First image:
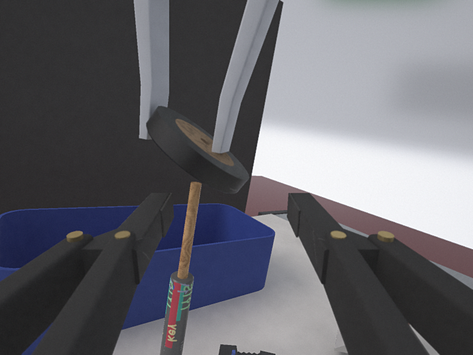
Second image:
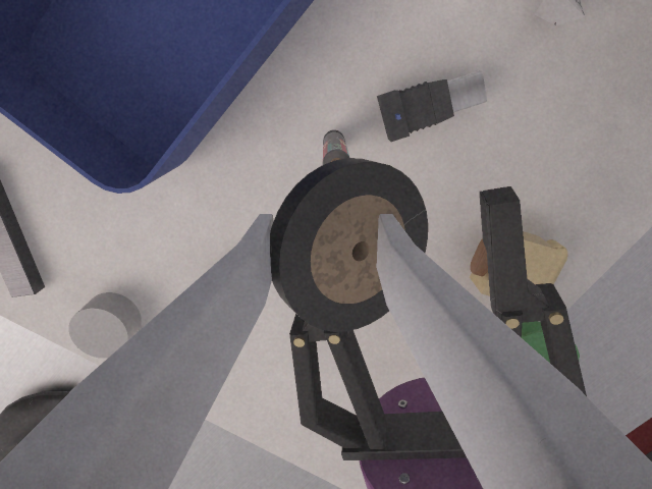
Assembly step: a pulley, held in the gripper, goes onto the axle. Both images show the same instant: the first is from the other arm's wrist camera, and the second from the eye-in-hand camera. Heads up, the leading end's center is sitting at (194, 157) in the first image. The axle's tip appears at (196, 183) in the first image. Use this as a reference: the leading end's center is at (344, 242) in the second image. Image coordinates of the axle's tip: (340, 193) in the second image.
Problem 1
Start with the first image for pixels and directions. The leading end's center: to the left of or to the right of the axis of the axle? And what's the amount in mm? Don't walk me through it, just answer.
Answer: 2.9 mm left
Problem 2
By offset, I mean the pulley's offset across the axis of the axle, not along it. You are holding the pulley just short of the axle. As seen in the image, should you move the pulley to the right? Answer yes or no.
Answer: Yes
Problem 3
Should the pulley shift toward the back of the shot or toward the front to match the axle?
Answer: Toward the back
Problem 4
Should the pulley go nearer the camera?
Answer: No
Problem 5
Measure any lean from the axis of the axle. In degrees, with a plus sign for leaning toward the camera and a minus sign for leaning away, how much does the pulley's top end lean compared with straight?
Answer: +9.2°
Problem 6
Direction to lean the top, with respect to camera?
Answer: Away from the camera.
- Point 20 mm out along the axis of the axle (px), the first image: (201, 145)
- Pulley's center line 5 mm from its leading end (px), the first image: (200, 149)
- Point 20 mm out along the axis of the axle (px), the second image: (342, 210)
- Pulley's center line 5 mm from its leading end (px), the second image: (353, 247)
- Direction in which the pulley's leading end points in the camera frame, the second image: [-0.50, -0.30, 0.82]
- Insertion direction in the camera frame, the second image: [0.00, -0.36, 0.93]
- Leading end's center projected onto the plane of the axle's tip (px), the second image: (342, 227)
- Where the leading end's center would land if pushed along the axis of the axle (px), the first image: (189, 187)
